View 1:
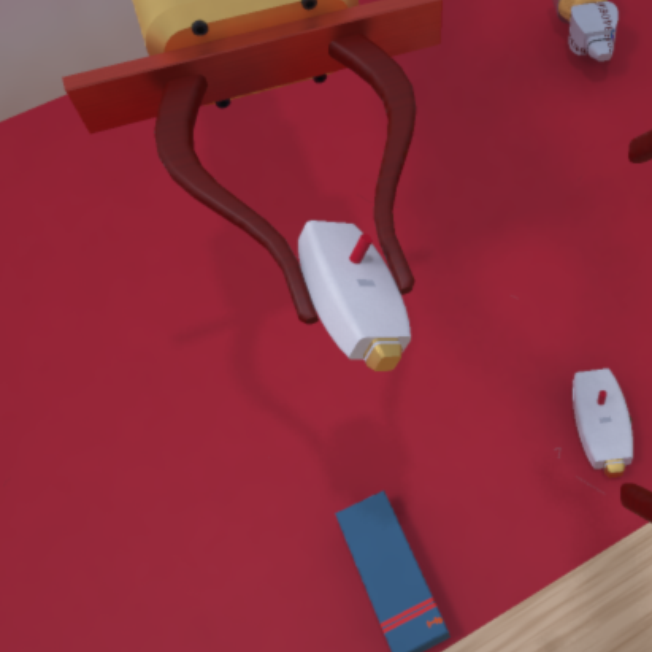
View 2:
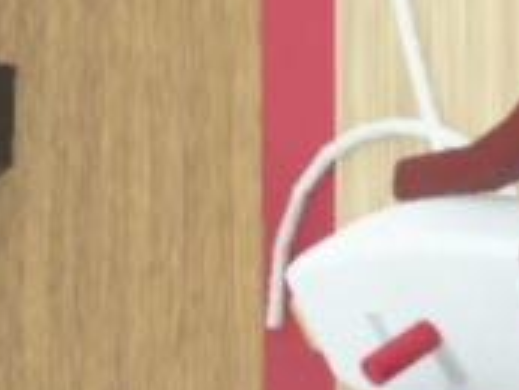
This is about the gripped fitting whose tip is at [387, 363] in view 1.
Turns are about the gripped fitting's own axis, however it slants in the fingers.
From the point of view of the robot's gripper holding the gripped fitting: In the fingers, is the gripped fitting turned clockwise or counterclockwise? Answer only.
Counterclockwise
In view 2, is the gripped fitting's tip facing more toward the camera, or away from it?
Away
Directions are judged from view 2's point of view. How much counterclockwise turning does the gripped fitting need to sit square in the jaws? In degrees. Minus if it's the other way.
-31
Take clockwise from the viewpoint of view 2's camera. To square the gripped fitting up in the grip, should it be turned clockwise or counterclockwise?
Clockwise
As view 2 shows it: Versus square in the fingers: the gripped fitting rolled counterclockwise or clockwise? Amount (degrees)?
Counterclockwise, 31°
